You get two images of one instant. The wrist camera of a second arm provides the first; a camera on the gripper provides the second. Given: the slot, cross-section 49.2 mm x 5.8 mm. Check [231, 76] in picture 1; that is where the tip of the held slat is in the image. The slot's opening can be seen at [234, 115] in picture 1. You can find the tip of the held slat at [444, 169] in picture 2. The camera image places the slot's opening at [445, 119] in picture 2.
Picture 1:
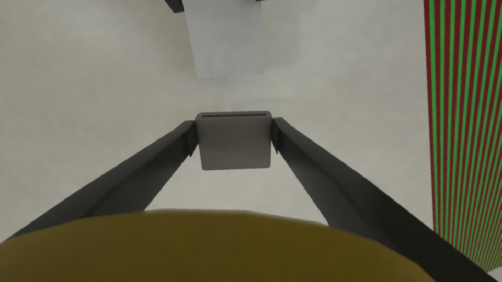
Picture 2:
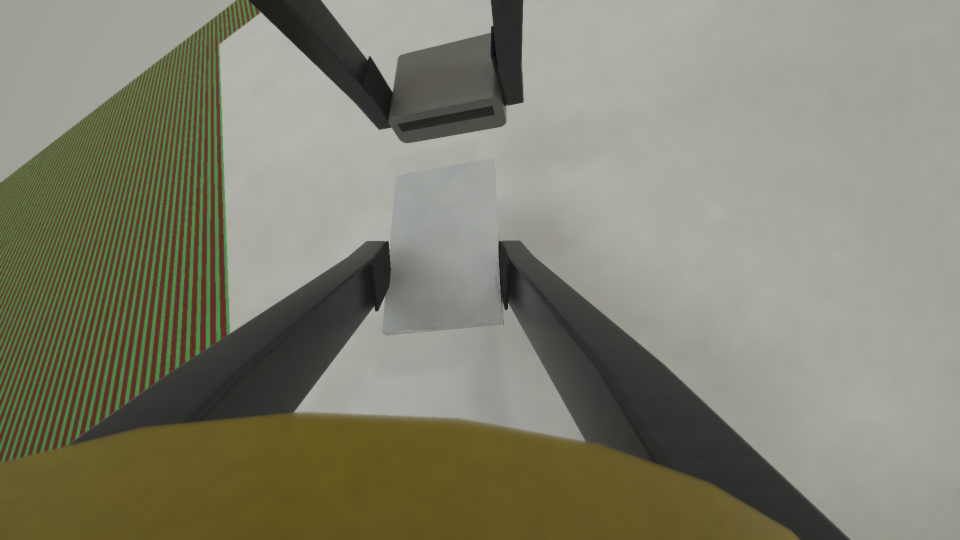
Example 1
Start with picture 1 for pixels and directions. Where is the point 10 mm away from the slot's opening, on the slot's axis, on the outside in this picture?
[233, 102]
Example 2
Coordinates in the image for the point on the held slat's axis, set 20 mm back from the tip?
[227, 45]
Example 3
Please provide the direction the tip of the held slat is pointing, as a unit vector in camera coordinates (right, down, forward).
[0.08, 0.89, 0.45]
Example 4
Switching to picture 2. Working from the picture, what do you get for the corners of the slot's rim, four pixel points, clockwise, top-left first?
[397, 124], [492, 105], [495, 114], [402, 132]
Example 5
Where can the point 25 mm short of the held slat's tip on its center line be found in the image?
[443, 214]
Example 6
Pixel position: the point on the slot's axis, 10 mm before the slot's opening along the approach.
[443, 135]
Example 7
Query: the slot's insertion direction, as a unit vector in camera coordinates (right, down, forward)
[0.02, -0.93, 0.38]
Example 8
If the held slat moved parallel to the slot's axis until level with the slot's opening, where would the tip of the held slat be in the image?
[447, 122]
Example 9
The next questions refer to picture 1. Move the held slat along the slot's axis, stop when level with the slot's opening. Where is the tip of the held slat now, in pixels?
[233, 114]
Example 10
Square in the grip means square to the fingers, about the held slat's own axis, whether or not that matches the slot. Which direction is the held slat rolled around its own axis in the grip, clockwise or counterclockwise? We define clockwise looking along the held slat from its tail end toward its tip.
Counterclockwise
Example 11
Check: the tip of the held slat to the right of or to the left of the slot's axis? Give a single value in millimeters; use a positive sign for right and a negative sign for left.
-0.6
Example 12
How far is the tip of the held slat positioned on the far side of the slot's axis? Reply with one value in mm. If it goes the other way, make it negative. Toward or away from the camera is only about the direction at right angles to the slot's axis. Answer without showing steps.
2.1
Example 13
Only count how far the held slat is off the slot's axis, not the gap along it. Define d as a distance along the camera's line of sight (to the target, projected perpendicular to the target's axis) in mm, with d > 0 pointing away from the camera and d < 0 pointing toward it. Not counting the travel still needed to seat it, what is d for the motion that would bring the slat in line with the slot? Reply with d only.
-2.1
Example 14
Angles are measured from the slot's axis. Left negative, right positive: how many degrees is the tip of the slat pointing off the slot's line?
4°
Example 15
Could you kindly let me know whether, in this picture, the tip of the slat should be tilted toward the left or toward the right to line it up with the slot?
The tip should be tilted toward the left.
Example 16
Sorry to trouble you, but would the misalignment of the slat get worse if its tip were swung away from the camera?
Yes
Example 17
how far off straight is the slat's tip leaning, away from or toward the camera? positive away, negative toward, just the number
+2°
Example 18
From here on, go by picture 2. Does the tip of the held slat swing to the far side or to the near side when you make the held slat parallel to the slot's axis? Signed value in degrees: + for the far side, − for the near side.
-4
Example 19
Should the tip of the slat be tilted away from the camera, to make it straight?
No
